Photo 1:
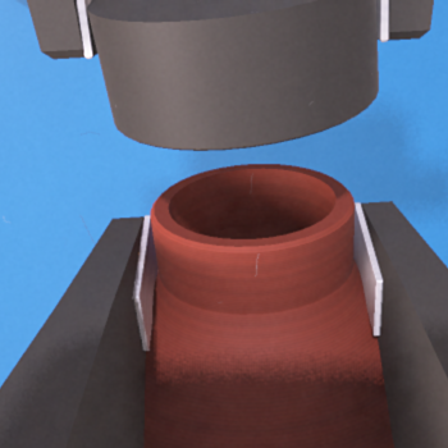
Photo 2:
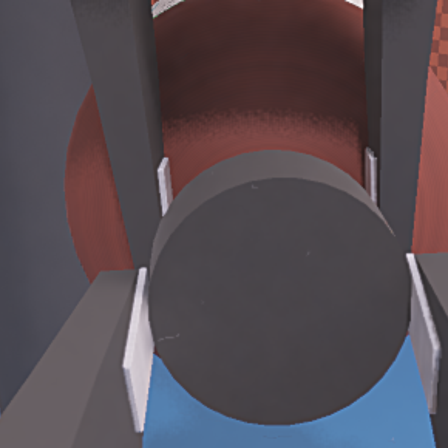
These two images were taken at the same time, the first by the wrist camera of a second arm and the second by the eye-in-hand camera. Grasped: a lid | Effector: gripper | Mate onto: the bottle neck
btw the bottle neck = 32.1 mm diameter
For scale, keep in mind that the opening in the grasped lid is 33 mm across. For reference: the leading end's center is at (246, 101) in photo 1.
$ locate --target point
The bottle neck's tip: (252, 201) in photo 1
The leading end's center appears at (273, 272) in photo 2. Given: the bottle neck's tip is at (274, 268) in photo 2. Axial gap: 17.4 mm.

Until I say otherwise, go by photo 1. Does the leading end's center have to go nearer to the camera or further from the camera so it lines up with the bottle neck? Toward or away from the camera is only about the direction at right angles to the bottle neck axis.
Further

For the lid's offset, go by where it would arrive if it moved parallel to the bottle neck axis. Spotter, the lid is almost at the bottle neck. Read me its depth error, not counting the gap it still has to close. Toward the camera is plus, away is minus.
+5.9 mm
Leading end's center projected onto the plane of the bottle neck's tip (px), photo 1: (253, 217)
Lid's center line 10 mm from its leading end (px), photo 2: (279, 297)

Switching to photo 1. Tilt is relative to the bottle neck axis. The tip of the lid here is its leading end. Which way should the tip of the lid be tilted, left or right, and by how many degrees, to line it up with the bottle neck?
Left, 4 degrees

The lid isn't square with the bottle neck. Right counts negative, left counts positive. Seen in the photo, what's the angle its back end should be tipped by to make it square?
-4°
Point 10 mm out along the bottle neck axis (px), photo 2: (275, 290)
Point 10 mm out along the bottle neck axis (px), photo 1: (248, 138)
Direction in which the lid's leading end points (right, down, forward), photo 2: [-0.13, -0.51, 0.85]
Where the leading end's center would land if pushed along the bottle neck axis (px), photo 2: (271, 235)
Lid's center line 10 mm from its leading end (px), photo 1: (235, 24)

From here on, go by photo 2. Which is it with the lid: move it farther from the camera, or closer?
Move it farther from the camera, 5.9 mm.
